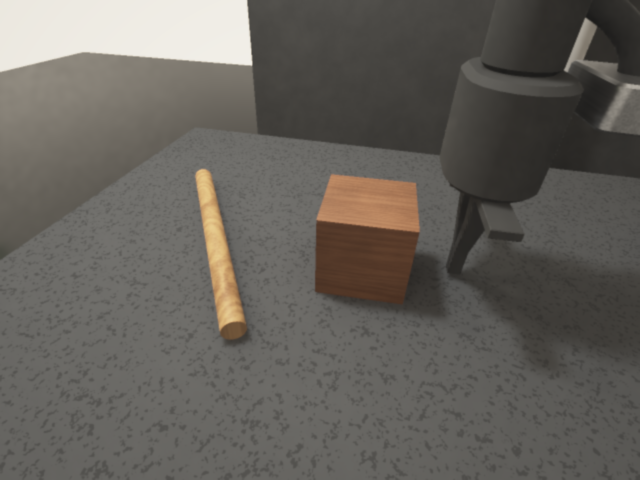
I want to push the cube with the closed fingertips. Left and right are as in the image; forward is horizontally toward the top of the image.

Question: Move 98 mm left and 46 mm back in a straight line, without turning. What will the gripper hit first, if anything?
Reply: The cube
